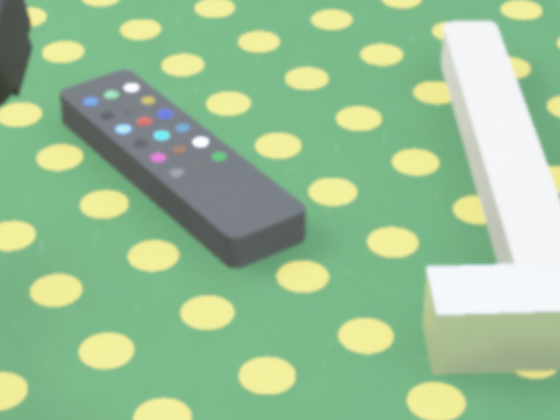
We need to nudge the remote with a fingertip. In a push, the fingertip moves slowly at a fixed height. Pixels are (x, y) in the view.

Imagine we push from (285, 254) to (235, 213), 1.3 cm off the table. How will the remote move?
It slides along with almost no turn.
